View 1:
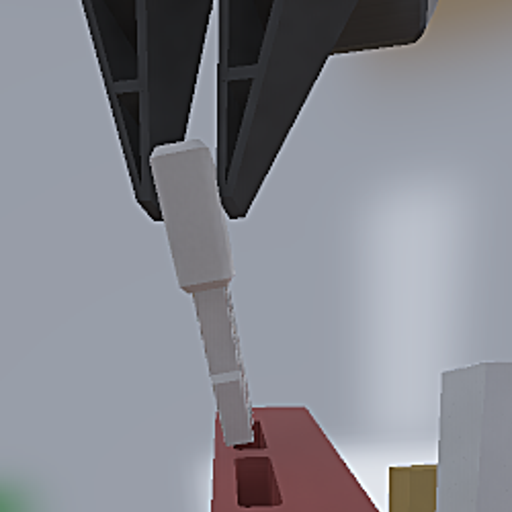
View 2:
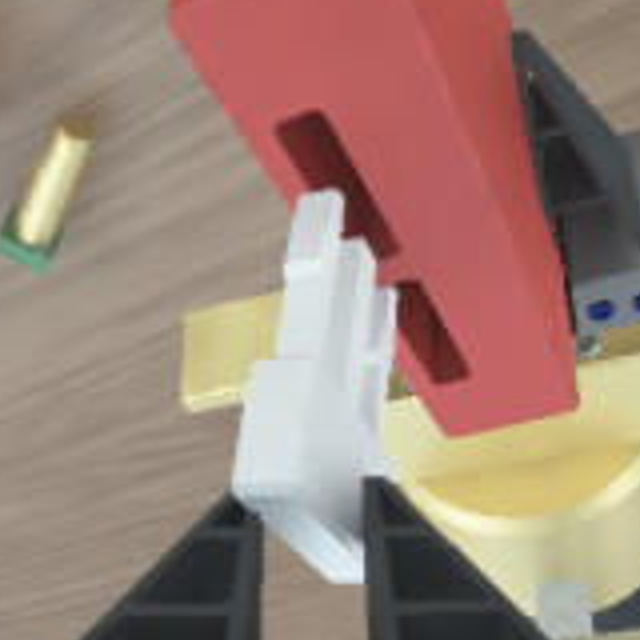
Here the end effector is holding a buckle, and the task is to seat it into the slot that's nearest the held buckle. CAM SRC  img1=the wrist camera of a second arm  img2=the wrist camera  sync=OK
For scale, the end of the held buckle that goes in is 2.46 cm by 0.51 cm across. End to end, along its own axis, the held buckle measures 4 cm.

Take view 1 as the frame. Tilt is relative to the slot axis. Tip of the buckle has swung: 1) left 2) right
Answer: 2
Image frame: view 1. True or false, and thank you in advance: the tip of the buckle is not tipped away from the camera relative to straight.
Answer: False
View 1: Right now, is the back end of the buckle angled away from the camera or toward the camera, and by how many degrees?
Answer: Toward the camera, 2 degrees
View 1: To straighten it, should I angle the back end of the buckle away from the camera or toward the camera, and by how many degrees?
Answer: Away from the camera, 2 degrees
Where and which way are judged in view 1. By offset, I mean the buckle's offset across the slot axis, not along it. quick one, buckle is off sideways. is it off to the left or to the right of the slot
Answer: to the left
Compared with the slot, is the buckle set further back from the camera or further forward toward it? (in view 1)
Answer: Further forward
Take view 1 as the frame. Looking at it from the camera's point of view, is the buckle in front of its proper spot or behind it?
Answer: front
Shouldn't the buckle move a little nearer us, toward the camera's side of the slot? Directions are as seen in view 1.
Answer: No
